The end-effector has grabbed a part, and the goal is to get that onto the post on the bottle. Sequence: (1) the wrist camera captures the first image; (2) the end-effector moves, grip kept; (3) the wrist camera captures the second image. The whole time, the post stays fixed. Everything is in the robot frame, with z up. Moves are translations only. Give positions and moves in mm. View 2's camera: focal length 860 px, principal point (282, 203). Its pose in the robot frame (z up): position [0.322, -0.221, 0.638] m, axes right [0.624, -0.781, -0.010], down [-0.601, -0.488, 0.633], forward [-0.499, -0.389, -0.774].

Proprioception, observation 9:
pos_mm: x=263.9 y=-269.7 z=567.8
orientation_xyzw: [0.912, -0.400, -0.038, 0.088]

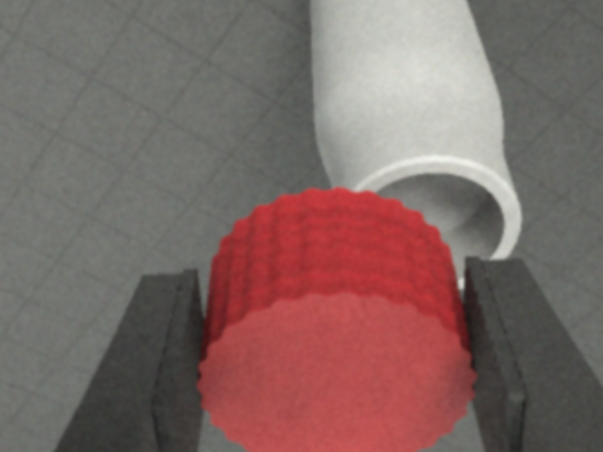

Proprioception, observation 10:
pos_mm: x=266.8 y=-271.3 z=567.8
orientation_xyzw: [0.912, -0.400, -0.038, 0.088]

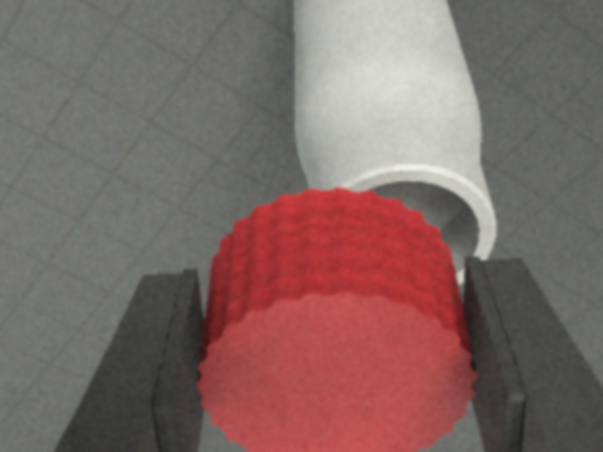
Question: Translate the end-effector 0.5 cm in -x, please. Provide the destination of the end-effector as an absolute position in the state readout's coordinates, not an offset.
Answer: x=261.8 y=-271.3 z=567.8

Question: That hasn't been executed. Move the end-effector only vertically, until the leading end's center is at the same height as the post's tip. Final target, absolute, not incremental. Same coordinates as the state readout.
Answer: x=266.8 y=-271.3 z=558.3

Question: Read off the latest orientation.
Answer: [0.912, -0.400, -0.038, 0.088]

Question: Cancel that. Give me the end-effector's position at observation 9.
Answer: x=263.9 y=-269.7 z=567.8
